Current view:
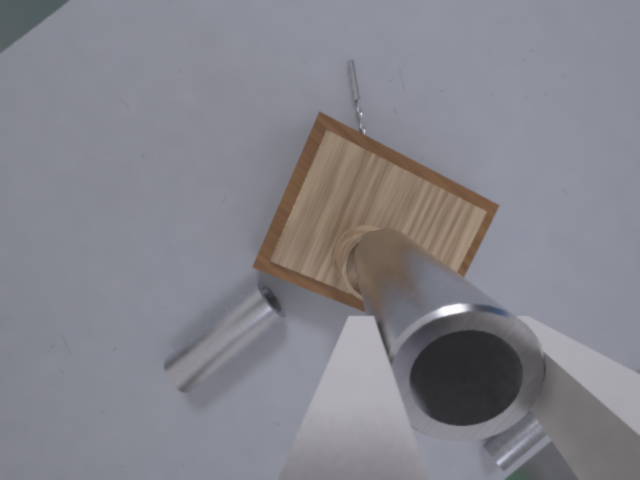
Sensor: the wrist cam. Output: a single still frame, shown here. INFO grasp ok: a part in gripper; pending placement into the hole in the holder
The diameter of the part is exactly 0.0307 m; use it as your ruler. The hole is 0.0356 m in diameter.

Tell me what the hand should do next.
Swing the part's rear end 10 deg right and 5 deg toward the top of the picture, pivoting on its tip. Move the part 0.0068 m toward the bottom of the picture. Then slide it straight in.

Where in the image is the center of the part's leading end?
[385, 260]

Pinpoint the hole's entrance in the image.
[378, 267]

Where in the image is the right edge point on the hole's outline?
[410, 266]

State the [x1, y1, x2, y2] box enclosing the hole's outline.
[345, 233, 410, 299]

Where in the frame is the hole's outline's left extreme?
[345, 268]

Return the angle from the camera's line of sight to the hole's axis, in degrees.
24 deg

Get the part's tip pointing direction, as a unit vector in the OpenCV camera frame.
[0.04, -0.22, 0.98]

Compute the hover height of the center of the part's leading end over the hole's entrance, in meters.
0.0141 m

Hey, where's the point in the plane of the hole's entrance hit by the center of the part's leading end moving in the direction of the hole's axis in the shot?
[376, 254]
